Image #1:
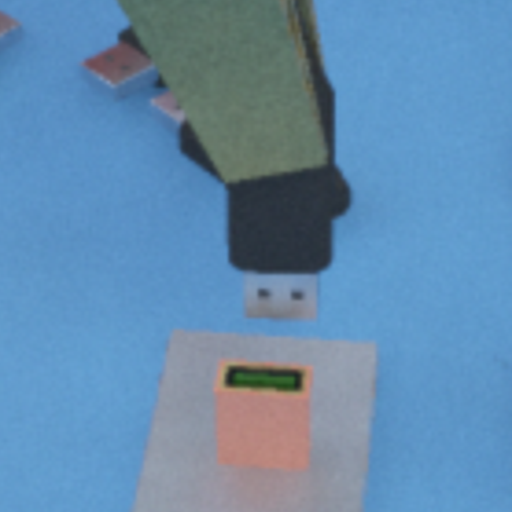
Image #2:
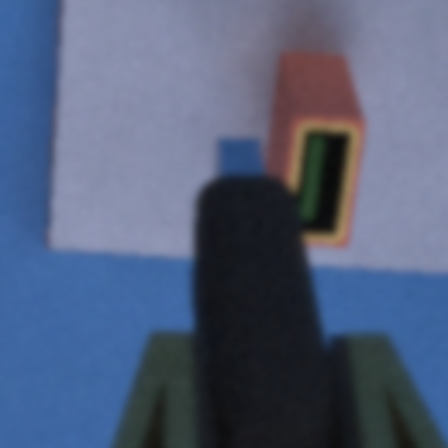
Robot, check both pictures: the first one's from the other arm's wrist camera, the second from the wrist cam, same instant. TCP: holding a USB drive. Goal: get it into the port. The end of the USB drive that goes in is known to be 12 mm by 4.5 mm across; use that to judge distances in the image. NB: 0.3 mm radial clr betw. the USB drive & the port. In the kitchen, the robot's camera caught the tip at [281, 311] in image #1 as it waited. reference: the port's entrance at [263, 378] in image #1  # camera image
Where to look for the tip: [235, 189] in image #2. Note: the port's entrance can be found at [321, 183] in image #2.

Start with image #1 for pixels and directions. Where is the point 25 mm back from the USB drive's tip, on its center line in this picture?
[280, 191]
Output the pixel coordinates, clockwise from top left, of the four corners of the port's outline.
[226, 365], [303, 370], [300, 392], [223, 386]
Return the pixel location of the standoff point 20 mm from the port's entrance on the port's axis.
[262, 286]
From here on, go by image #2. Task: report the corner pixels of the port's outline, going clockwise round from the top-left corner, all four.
[304, 128], [352, 131], [337, 236], [290, 233]
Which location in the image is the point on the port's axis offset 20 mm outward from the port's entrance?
[343, 281]
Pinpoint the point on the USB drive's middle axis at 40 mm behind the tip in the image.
[266, 423]
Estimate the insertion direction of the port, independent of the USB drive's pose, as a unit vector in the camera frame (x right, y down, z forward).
[0.03, -0.46, 0.89]
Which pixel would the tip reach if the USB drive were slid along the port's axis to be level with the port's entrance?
[231, 161]
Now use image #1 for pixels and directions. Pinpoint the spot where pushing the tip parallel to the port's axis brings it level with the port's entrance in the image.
[281, 339]
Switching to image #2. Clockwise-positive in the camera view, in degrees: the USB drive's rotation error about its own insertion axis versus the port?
-3°
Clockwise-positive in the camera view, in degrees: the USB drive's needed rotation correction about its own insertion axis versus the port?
3°
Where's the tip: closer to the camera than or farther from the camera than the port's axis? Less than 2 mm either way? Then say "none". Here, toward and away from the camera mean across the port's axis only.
Closer
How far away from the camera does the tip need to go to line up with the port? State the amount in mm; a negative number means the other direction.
+4.4
